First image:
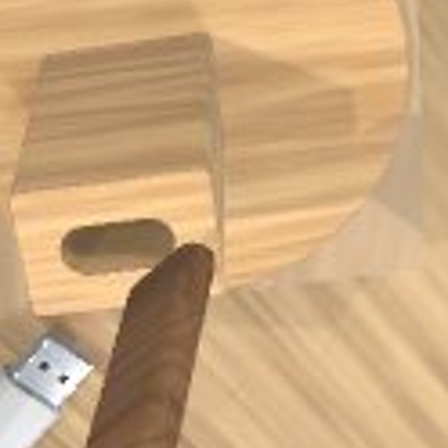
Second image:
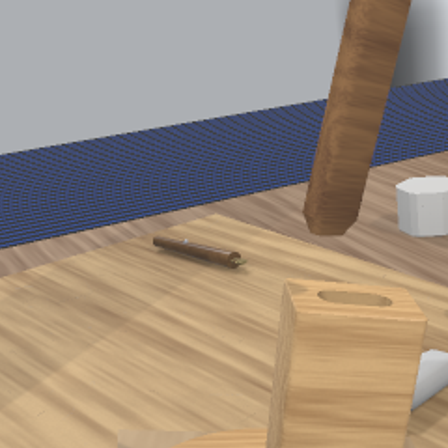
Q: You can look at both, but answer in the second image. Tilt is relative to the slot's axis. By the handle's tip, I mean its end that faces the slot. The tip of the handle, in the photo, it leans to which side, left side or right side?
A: left

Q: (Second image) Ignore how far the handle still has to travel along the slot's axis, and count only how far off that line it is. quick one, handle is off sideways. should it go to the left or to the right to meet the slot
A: to the right

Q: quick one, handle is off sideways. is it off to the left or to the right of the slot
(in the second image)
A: to the left

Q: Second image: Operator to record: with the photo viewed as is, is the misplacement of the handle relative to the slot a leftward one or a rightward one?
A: Leftward

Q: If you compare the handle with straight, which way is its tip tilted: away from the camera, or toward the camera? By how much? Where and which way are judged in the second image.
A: Toward the camera, 3 degrees

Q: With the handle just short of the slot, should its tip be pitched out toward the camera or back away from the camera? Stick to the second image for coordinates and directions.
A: Back away from the camera

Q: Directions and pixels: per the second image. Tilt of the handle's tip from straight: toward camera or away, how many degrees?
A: Toward, 3°

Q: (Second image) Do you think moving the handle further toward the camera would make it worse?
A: Yes

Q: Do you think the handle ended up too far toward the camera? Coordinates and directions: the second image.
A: Yes

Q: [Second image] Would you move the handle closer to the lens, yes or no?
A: No
